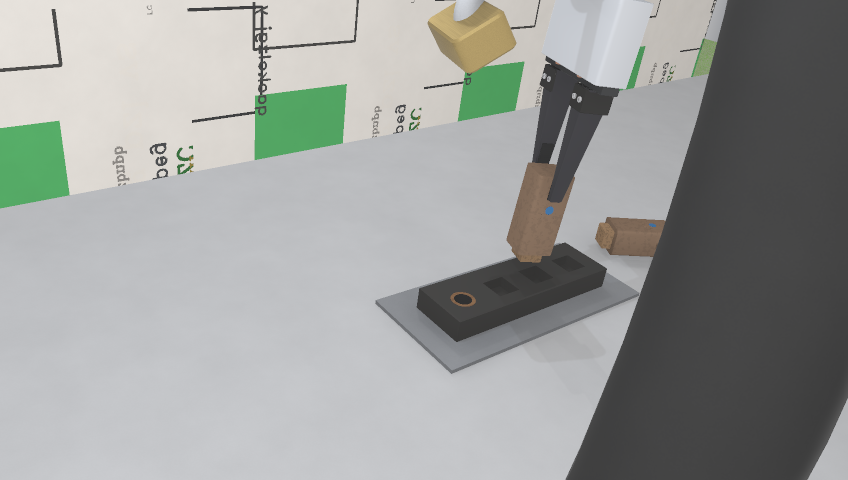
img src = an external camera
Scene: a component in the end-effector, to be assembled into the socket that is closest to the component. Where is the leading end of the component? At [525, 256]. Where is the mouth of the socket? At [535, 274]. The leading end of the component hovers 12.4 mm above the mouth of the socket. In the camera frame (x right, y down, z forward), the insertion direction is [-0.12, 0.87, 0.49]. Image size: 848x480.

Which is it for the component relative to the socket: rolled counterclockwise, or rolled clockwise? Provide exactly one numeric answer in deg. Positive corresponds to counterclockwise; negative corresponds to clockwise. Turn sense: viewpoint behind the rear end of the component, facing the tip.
-20
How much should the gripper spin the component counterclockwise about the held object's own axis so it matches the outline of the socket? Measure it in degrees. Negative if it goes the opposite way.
+20
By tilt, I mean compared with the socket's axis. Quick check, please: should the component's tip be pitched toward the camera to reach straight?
No
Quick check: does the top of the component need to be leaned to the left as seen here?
Yes.
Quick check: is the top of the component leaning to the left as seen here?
No.
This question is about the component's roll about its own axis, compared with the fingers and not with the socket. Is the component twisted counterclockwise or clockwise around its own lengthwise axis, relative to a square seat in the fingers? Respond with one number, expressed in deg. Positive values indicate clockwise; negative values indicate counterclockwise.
0
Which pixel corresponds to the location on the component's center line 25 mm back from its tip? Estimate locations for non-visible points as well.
[533, 230]
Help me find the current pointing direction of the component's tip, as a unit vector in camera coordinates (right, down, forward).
[-0.19, 0.87, 0.44]
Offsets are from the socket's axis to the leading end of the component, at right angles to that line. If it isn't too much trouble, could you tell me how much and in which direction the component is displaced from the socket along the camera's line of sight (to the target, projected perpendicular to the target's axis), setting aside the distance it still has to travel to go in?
3.5 mm away from the camera
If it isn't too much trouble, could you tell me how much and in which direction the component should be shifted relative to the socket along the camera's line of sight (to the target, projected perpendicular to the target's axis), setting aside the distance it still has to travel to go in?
3.5 mm toward the camera
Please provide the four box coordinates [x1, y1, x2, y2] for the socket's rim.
[518, 265, 553, 283]
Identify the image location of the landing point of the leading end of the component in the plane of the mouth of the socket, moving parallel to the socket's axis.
[522, 269]
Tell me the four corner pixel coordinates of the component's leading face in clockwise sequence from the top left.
[511, 251], [530, 251], [539, 262], [520, 262]
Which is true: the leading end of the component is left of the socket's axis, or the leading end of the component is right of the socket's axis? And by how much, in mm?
11.7 mm left
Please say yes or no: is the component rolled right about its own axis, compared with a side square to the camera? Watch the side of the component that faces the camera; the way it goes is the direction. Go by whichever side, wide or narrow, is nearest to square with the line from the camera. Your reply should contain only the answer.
Yes
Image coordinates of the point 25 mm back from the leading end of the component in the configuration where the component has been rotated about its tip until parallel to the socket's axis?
[531, 230]
